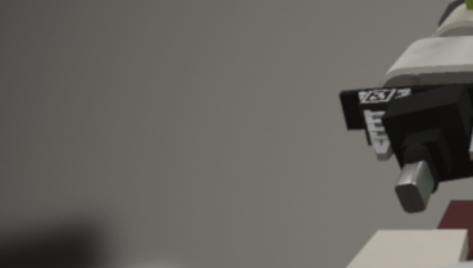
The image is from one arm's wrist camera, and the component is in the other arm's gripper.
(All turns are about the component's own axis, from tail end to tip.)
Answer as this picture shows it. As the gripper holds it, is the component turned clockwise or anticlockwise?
Anticlockwise
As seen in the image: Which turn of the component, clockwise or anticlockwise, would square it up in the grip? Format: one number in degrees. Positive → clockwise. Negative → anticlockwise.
10
